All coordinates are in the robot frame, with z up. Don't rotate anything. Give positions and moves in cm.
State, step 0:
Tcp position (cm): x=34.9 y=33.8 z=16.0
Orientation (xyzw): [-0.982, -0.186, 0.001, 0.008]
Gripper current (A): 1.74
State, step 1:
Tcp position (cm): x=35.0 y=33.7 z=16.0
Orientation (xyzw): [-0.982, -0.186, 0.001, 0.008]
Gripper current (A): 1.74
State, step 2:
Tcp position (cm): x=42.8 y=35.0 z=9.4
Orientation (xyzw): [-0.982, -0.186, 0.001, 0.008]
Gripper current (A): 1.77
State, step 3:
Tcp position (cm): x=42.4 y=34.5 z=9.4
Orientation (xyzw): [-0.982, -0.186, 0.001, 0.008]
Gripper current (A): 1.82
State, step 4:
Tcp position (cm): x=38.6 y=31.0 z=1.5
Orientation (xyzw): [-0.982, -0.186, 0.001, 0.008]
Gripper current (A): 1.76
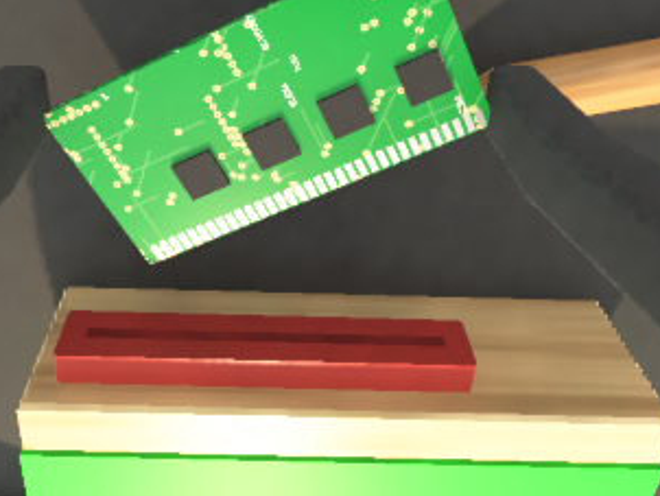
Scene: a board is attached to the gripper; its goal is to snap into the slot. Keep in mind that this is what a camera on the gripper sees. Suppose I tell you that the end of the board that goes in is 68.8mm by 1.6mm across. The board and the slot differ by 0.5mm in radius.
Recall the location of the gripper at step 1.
x=35.0 y=33.7 z=16.0

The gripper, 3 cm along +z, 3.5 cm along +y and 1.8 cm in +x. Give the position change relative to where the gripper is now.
x=1.8 y=3.5 z=3.0

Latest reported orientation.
[-0.982, -0.186, 0.001, 0.008]
